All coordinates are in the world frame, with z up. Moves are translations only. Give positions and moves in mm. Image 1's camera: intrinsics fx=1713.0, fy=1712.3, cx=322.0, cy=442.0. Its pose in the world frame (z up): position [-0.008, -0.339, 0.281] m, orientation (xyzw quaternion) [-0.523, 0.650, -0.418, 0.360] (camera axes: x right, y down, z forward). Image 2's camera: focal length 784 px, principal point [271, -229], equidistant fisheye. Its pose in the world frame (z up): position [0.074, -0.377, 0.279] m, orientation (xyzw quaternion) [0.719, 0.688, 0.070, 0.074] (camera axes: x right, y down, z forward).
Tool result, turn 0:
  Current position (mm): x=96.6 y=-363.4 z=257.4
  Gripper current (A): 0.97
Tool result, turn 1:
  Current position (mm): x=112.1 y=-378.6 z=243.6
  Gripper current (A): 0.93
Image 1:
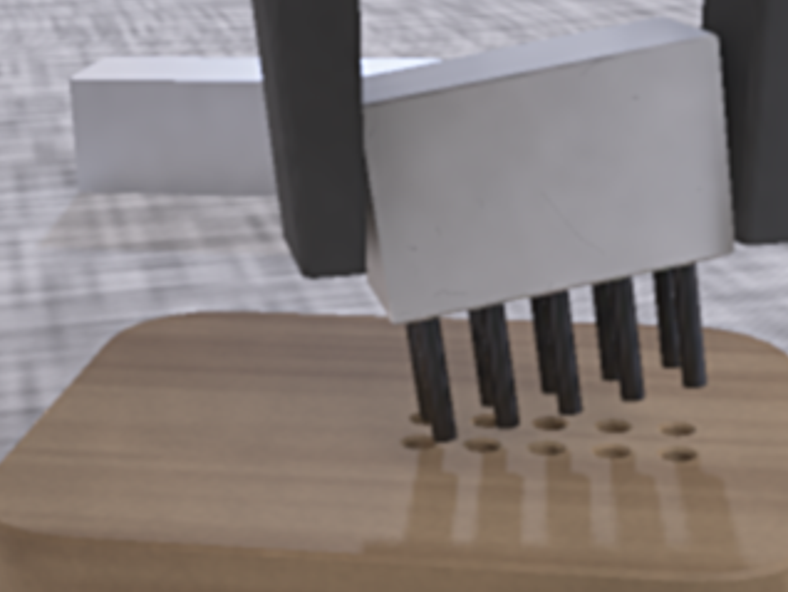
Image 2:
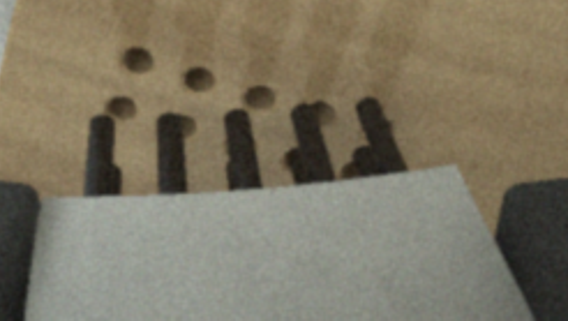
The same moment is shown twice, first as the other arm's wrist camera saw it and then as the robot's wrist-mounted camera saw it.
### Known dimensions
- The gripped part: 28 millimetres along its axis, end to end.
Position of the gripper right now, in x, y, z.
x=112.1 y=-378.6 z=243.6

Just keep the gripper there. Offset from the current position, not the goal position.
x=0.0 y=0.0 z=0.0

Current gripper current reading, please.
0.93 A

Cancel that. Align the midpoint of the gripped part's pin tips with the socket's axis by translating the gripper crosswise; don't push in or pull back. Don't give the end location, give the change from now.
x=0.4 y=0.9 z=0.0
